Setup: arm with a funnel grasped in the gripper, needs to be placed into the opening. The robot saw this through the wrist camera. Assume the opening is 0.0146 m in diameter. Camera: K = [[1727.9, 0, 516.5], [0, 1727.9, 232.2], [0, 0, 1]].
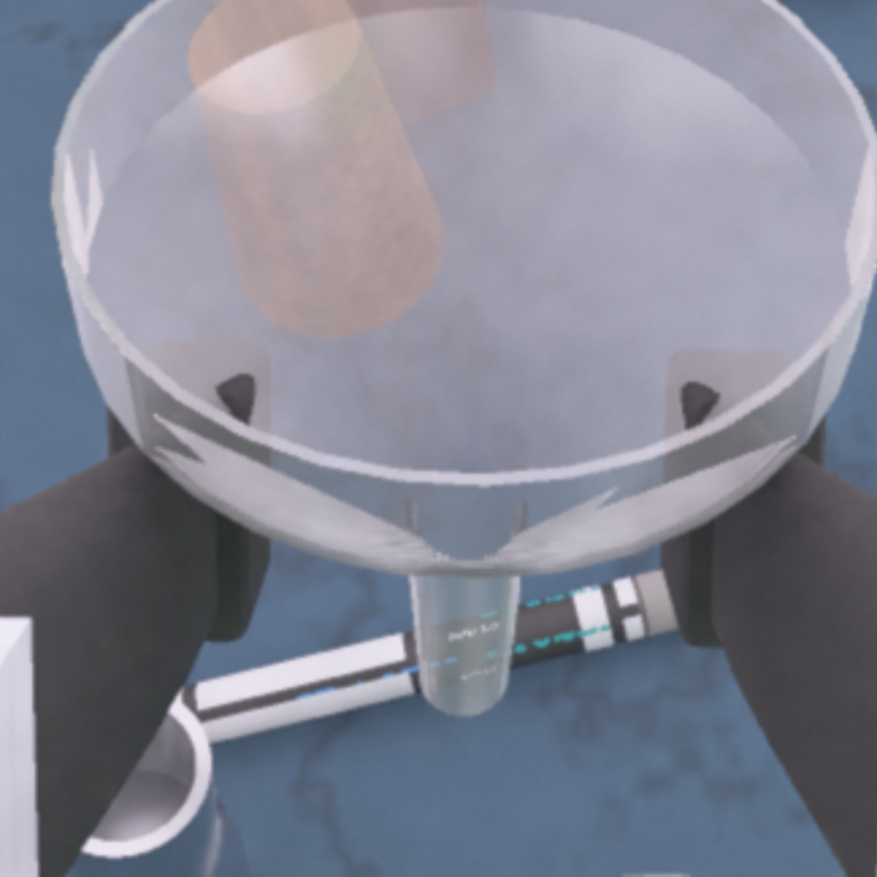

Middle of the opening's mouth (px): (123, 769)
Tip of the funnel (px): (463, 676)
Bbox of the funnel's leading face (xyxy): [419, 637, 507, 716]
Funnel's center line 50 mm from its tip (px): (469, 354)
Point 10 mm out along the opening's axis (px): (115, 731)
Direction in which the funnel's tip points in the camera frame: [-0.03, 0.69, 0.72]
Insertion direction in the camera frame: [-0.09, 0.62, 0.78]
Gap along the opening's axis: 11.5 mm
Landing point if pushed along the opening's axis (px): (456, 721)

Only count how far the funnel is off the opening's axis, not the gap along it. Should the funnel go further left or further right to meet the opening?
left

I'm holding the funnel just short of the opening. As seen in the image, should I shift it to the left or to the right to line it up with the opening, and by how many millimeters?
To the left, 34.1 mm

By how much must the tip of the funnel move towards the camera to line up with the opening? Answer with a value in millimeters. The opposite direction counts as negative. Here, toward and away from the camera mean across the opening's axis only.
+3.1

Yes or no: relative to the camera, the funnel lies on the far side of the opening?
Yes

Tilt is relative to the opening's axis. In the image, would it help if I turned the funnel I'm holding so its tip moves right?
No

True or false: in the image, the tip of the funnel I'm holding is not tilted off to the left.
True

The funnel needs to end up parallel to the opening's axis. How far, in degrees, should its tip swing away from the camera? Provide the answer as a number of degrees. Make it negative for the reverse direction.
+6

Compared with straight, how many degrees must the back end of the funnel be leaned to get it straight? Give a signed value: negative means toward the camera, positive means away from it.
-6°
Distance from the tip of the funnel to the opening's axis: 34.2 mm
